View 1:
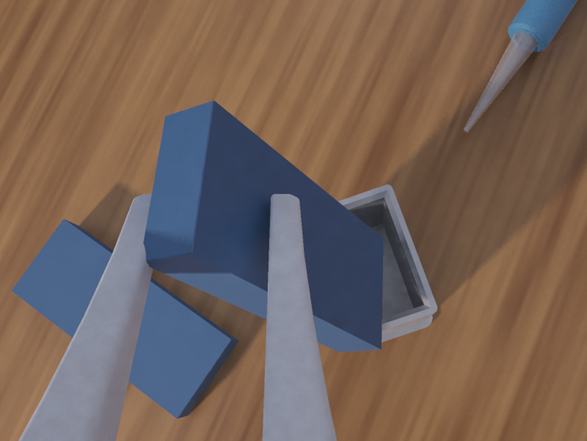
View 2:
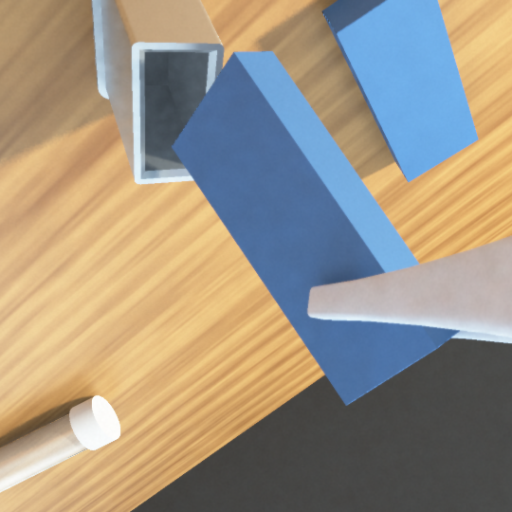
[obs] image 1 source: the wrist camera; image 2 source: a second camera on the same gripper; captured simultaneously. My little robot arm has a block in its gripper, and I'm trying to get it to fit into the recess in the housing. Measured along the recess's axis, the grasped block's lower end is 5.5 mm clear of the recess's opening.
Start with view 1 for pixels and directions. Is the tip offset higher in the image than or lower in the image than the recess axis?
lower
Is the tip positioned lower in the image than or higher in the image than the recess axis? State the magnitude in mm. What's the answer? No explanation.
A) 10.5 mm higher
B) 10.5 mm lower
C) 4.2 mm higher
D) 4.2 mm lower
B
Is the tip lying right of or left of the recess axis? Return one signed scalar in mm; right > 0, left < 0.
-4.9
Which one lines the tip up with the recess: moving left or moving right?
right
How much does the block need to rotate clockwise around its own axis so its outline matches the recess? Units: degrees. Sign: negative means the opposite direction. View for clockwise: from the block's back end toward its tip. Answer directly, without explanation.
-18
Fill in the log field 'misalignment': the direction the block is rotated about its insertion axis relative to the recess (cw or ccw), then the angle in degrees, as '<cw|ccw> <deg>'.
cw 18
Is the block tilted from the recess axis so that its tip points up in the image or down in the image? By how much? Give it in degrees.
12 degrees down
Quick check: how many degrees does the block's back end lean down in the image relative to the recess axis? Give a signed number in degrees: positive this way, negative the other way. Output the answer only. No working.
-12
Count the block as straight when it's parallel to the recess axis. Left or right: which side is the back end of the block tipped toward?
Left
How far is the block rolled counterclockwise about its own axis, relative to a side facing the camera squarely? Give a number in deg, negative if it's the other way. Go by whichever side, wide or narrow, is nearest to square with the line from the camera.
34
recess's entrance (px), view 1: (379, 257)
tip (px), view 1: (361, 294)
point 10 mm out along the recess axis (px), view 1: (380, 251)
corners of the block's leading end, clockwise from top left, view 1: (344, 244), (383, 238), (381, 349), (339, 352)
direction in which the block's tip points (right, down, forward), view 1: [0.54, 0.37, 0.76]
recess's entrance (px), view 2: (176, 119)
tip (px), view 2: (219, 100)
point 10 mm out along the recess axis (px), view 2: (187, 146)
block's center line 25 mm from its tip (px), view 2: (282, 192)
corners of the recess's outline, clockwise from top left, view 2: (145, 55), (210, 56), (201, 171), (146, 174)
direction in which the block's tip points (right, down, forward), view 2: [-0.56, -0.83, 0.05]
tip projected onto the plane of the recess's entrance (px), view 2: (213, 85)
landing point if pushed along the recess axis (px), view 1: (362, 296)
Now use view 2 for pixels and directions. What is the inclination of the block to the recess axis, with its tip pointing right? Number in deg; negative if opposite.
-11
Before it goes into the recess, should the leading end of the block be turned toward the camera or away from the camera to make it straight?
away
